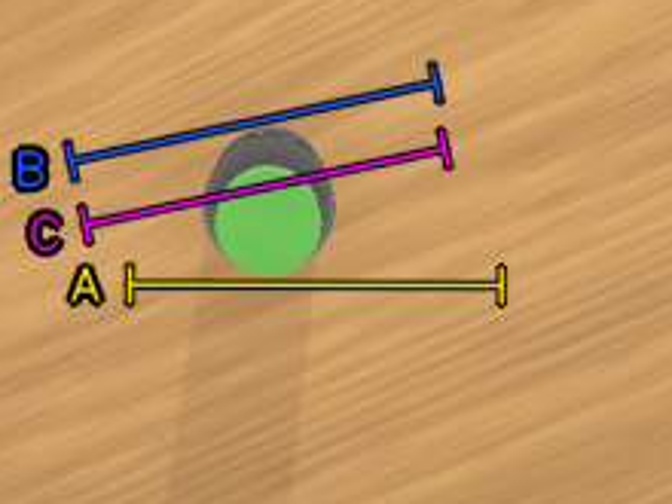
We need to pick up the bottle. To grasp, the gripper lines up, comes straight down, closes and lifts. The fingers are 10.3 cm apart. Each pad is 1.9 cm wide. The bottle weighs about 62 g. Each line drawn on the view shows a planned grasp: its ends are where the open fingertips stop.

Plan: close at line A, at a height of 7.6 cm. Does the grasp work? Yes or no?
No
